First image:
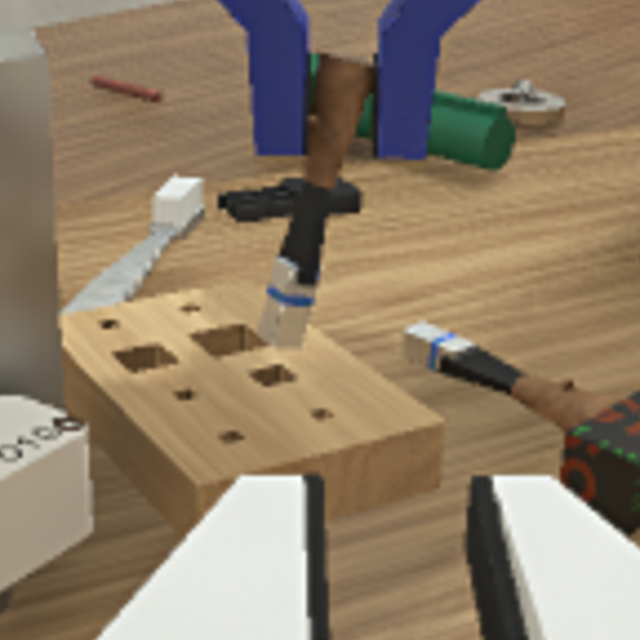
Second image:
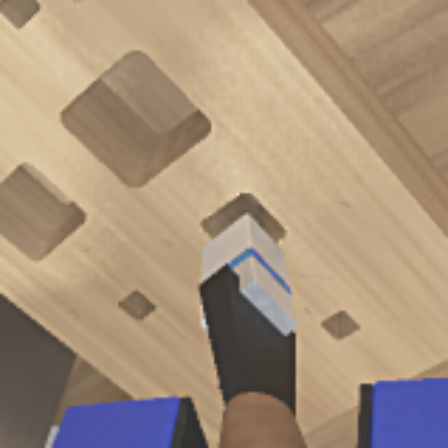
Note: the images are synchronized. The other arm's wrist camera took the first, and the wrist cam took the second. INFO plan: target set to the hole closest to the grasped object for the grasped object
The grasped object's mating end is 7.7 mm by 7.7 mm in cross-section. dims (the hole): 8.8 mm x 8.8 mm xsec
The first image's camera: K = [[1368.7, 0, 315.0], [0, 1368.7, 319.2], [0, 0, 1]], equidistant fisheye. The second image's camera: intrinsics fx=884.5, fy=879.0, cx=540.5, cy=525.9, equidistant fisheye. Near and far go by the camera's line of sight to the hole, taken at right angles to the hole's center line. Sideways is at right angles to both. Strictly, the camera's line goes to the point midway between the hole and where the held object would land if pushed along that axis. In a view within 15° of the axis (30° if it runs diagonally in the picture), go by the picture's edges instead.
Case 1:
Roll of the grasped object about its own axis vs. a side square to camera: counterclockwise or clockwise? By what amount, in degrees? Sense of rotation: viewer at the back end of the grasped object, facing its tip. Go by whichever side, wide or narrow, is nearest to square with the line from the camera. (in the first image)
Hard to tell from this view: probably between 2 degrees clockwise and 56 degrees counterclockwise. A closer look or another angle would help.
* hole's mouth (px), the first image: (272,375)
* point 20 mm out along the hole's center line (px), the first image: (273,289)
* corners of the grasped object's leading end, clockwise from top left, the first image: (255,334), (286,336), (302,349), (271,347)
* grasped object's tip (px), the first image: (279,342)
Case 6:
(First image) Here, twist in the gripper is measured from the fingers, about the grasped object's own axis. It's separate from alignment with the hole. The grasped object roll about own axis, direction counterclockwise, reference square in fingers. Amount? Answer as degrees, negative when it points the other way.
30
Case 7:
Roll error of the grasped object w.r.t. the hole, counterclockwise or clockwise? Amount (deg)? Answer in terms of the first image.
2 degrees clockwise
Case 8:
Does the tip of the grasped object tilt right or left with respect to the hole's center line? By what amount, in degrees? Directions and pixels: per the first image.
12 degrees left
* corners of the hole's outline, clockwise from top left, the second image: (197,225), (246,190), (290,234), (240,267)
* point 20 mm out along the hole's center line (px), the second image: (218,327)
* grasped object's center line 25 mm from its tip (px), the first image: (306,231)
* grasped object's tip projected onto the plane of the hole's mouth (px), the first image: (278,372)
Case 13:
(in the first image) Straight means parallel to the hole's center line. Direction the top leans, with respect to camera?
Away from the camera.
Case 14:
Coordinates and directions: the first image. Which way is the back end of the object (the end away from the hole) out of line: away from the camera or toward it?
Away from the camera
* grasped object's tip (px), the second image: (242,251)
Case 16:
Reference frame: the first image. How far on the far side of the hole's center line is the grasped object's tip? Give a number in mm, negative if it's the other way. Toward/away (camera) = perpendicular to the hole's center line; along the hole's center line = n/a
1.5
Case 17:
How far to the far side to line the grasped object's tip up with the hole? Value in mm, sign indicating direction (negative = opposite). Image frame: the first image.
-1.5
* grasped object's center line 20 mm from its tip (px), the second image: (250,334)
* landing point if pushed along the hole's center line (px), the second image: (250,219)
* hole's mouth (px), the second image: (243,229)
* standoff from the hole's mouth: 7.2 mm
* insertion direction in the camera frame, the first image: [-0.02, 0.92, 0.40]
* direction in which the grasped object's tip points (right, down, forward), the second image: [-0.31, -0.69, 0.65]
